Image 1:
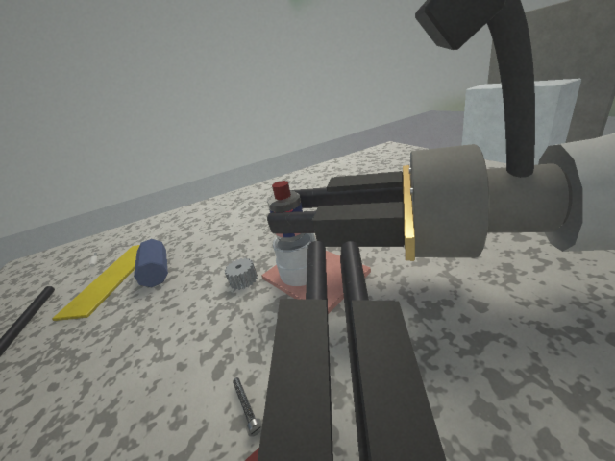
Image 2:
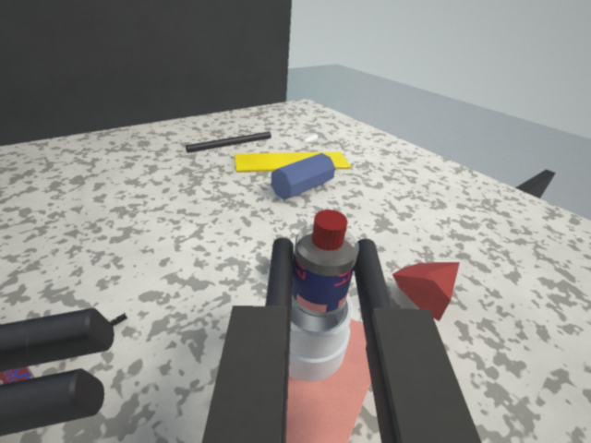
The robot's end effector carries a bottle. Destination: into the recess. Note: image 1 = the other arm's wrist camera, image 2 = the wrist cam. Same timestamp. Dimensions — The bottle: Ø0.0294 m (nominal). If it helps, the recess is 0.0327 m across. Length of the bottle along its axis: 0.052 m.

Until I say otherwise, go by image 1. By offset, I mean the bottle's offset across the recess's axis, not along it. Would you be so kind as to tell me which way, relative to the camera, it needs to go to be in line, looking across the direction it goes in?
Toward the camera
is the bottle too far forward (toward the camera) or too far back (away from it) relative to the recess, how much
too far back, 2.0 mm
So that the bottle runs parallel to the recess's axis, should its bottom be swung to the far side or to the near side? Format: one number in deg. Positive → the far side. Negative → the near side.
-1
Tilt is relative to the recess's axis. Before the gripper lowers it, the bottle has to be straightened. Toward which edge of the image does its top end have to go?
Left
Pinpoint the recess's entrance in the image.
(293, 239)
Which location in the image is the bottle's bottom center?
(291, 234)
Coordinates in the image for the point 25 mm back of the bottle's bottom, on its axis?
(286, 211)
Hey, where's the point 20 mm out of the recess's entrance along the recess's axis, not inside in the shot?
(288, 221)
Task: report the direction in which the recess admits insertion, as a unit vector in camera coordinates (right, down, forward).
[0.19, 0.86, 0.47]
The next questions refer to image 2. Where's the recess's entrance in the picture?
(314, 303)
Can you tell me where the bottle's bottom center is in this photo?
(317, 295)
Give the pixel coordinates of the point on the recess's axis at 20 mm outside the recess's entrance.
(318, 277)
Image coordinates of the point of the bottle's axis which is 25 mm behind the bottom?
(323, 263)
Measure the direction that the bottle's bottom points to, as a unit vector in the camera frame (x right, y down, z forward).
[-0.05, 0.78, 0.62]
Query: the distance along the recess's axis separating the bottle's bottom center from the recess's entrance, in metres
0.0043 m
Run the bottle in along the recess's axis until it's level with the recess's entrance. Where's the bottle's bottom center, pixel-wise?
(317, 301)
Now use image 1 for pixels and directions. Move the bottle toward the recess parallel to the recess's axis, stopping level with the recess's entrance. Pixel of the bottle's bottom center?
(292, 238)
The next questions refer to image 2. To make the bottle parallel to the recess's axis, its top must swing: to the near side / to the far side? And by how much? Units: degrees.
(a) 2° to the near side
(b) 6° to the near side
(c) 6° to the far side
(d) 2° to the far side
d
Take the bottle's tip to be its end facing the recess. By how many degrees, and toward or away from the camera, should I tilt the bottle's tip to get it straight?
2 degrees, toward the camera.
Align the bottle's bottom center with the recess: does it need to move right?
No
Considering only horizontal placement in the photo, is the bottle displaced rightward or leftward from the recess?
It's displaced rightward.
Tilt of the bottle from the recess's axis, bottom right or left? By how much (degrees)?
0°
